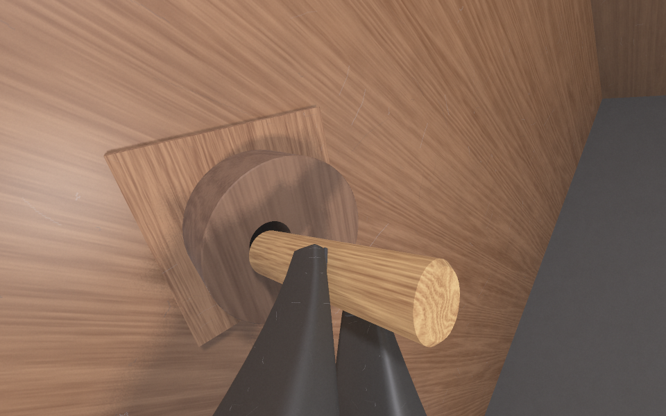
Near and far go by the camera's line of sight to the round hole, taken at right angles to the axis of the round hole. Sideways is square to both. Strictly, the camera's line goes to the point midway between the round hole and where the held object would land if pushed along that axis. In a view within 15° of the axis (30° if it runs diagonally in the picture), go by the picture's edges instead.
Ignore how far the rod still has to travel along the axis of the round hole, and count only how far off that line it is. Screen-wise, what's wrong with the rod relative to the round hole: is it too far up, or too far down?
It's too far down on the screen.
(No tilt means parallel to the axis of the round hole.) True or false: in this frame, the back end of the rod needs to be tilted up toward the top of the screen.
False
